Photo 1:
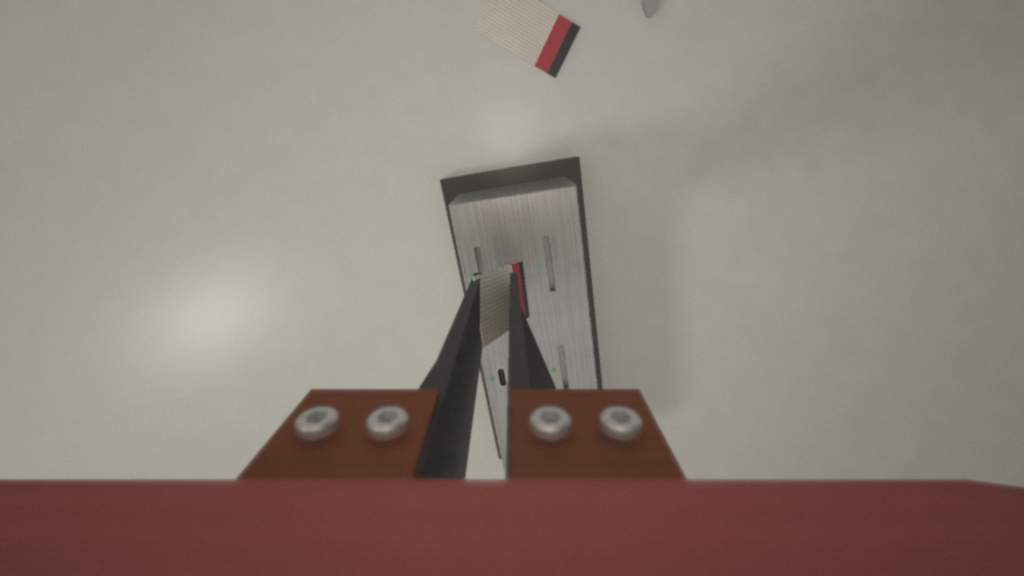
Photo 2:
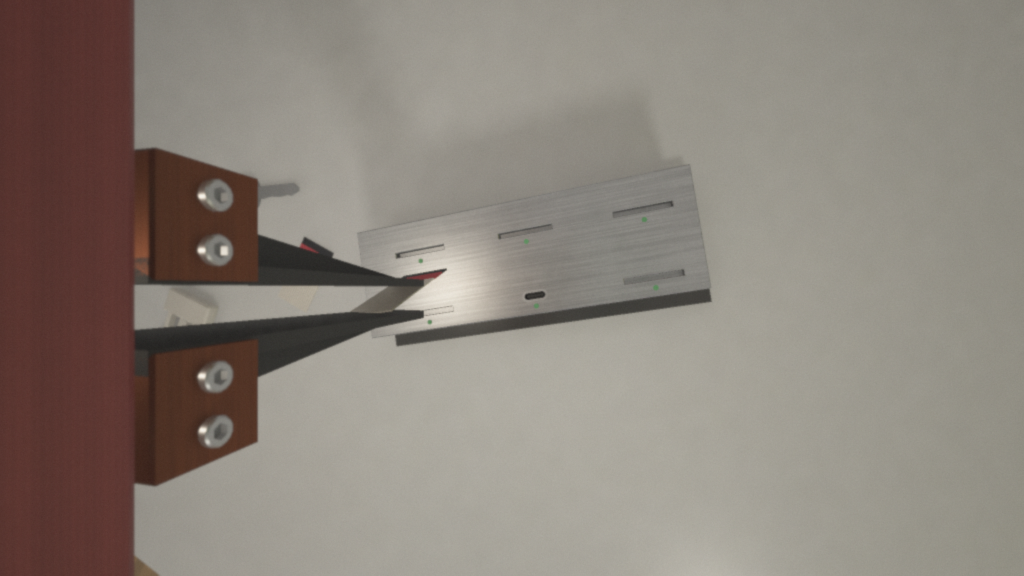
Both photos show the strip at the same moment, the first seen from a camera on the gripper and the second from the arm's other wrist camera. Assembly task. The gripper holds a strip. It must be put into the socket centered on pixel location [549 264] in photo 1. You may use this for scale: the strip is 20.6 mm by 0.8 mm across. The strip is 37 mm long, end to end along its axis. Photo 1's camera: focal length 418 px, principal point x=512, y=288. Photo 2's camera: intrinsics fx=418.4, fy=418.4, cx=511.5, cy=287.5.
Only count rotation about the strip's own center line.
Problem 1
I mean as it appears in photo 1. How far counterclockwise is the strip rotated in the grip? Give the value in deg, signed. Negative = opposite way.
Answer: 8
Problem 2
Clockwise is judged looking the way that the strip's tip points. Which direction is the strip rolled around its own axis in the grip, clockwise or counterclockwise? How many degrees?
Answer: Counterclockwise, 8 degrees
